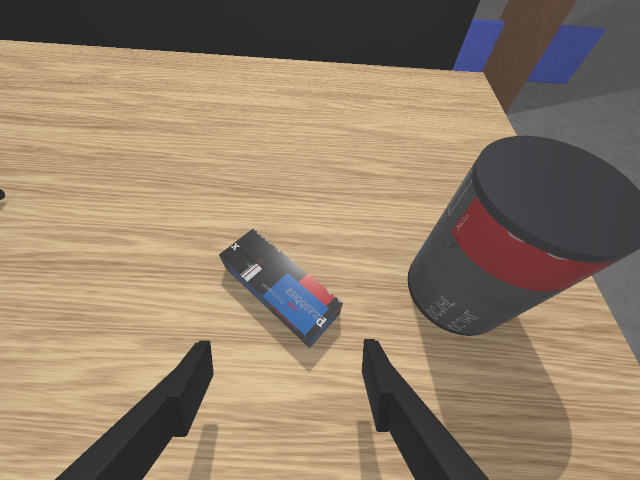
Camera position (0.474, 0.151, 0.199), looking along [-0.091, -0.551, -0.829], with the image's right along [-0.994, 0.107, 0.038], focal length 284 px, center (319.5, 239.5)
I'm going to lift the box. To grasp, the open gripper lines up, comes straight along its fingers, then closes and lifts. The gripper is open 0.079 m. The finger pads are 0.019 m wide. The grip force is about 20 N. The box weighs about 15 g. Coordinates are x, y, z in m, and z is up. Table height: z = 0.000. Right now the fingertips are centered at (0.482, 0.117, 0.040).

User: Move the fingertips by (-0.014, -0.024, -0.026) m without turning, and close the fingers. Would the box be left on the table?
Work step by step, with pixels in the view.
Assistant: Open fingertips: (248, 324) and (369, 323)
Their height above the table: 0.014 m
Way in: clear.
The fingers overlap it by 0.014 m from their tips.
They meet a corner or a slope.
That's too steep for friction to hold.
Answer: Yes
